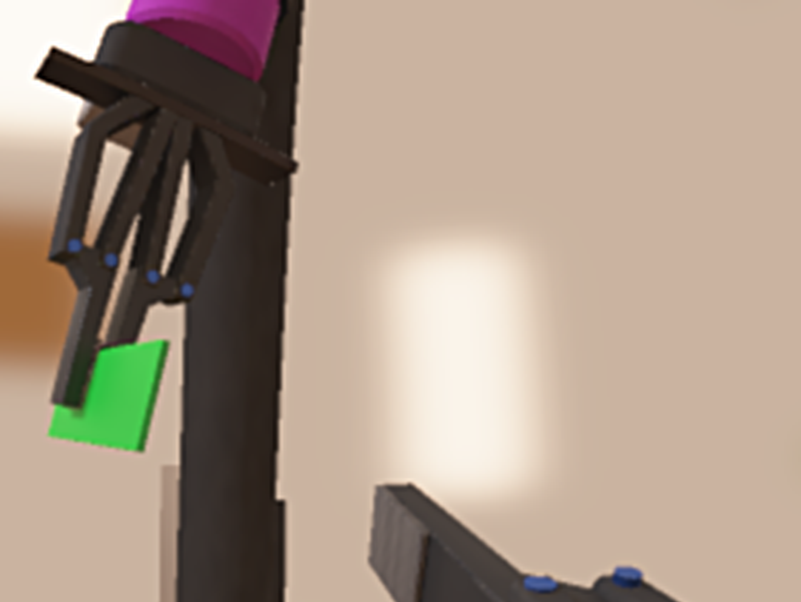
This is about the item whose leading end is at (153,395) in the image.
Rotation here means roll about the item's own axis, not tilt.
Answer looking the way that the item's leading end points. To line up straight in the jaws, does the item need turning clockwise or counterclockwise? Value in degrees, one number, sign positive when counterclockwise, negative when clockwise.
2.3
